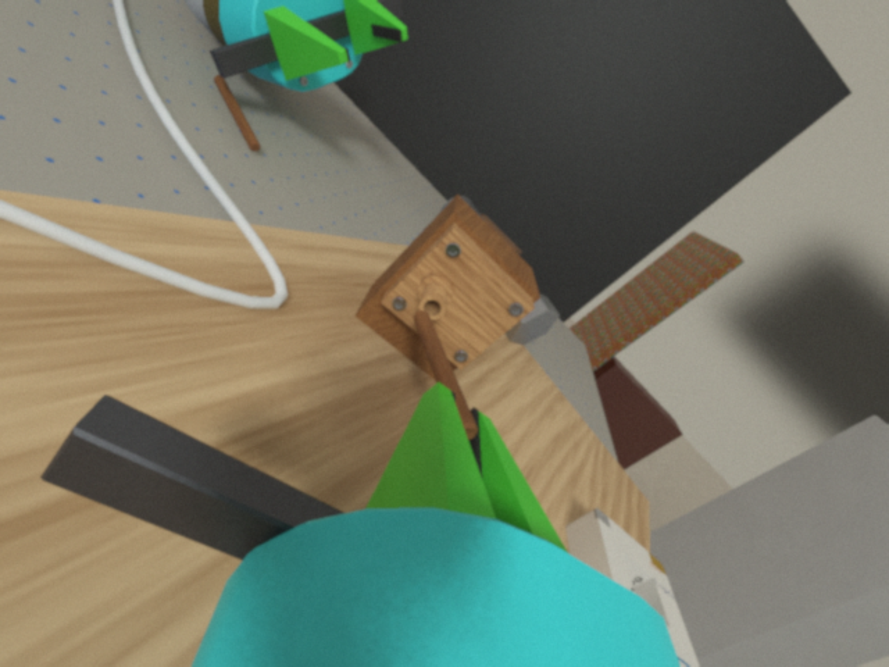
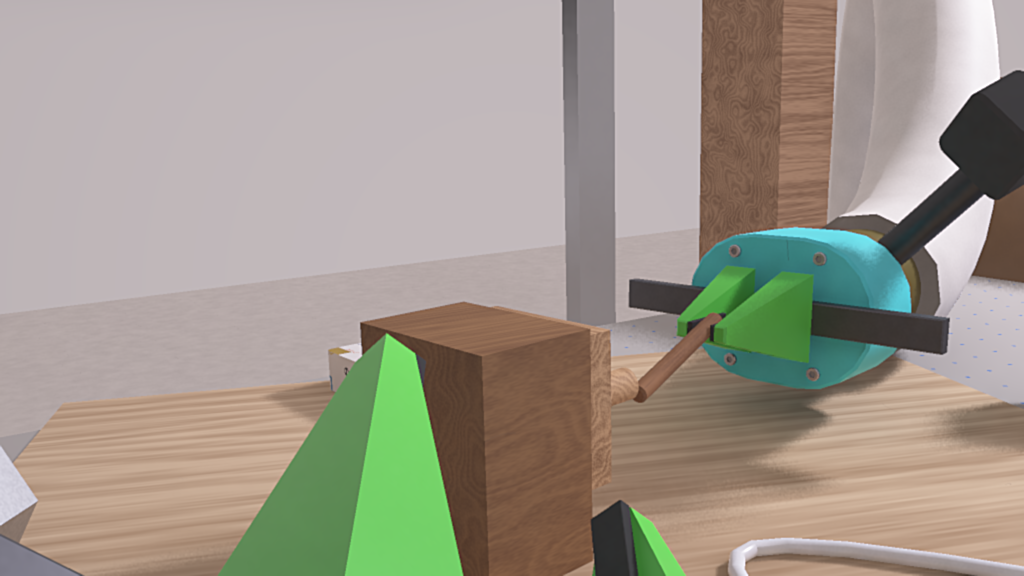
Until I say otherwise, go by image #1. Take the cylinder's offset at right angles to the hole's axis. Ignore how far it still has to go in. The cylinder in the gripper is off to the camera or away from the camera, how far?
Away from the camera, 2.8 mm.

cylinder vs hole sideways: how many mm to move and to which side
3.2 mm, right

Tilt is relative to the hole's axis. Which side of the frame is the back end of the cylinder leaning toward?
Right

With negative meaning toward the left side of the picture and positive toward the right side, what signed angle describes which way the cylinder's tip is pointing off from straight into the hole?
-17°
